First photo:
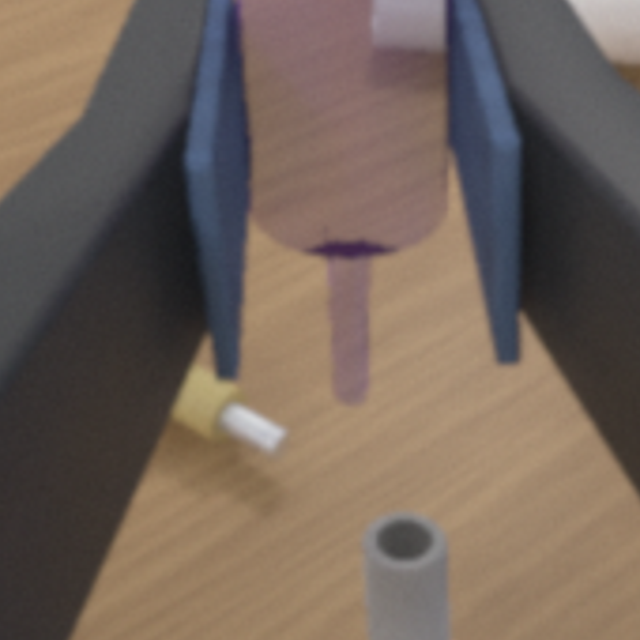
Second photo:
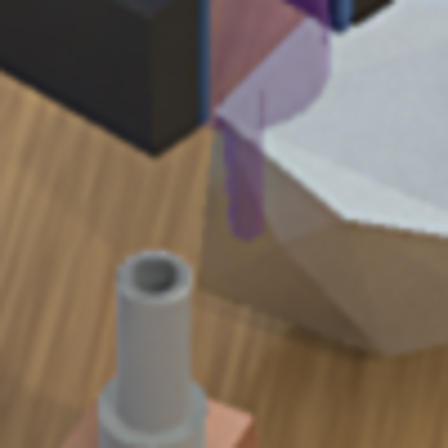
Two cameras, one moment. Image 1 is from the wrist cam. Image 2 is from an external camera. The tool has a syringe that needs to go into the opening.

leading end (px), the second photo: (246, 229)
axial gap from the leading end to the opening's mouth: 10.6 mm
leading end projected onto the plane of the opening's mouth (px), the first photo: (356, 475)
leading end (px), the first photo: (350, 394)
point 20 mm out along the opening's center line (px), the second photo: (156, 142)
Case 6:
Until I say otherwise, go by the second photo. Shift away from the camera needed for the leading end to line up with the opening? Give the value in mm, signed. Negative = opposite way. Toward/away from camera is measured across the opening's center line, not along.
3.3
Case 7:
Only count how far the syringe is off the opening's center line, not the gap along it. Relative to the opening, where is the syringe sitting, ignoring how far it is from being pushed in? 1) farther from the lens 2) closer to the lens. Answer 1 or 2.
2
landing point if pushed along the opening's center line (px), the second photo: (243, 298)
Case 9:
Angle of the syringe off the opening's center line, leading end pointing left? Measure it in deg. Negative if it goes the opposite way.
-3
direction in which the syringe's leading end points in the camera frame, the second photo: [-0.05, 0.73, 0.68]
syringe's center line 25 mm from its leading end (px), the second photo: (238, 57)
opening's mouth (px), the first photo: (404, 540)
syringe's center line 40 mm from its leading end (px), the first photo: (345, 38)
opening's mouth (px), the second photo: (154, 275)
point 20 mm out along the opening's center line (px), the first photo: (396, 374)
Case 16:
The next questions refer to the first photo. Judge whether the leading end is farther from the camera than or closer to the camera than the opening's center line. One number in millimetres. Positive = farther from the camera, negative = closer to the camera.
9.2
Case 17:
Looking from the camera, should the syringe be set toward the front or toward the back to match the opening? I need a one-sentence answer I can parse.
It should be set toward the front.
